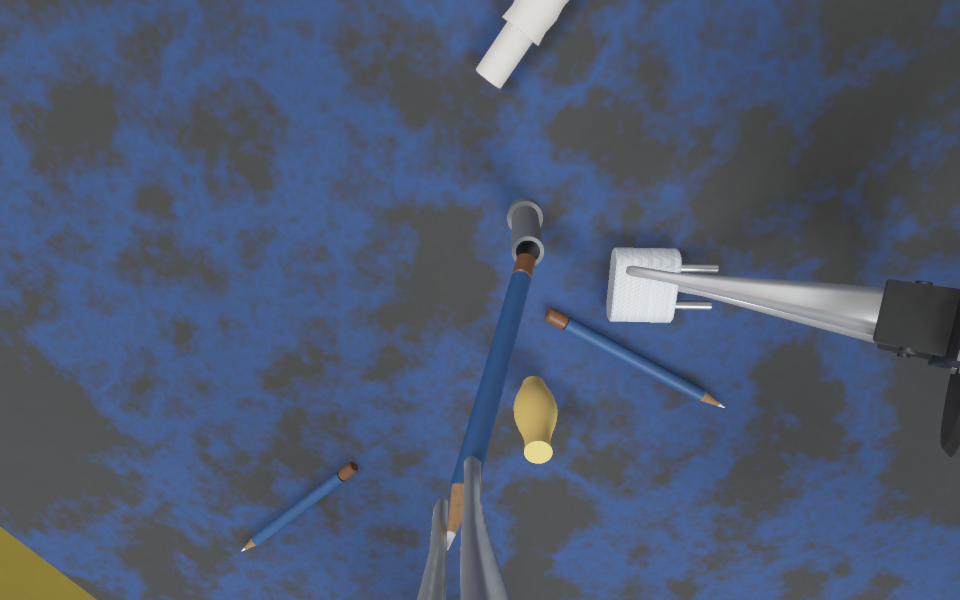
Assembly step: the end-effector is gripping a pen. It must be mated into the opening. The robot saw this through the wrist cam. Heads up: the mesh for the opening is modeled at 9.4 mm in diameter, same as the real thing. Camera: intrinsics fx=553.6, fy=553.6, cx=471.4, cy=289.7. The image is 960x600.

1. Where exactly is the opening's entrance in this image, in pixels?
(527, 251)

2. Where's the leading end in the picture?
(526, 259)

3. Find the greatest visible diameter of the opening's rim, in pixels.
24 px

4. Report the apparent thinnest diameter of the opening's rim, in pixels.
23 px

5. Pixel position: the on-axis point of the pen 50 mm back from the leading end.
(498, 362)

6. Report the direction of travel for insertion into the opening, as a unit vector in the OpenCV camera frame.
[0.06, -0.40, 0.91]

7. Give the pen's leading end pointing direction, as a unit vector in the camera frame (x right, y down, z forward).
[0.25, -0.70, 0.67]

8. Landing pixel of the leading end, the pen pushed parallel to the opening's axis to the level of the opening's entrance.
(526, 254)

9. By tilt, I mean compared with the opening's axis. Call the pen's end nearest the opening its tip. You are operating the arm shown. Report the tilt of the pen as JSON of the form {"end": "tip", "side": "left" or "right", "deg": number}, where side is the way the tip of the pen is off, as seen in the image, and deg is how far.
{"end": "tip", "side": "right", "deg": 13.4}

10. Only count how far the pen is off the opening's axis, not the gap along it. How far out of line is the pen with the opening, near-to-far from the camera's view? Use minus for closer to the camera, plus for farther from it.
+1.1 mm

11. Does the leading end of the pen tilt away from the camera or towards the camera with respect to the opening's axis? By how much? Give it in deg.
towards, 20.8°
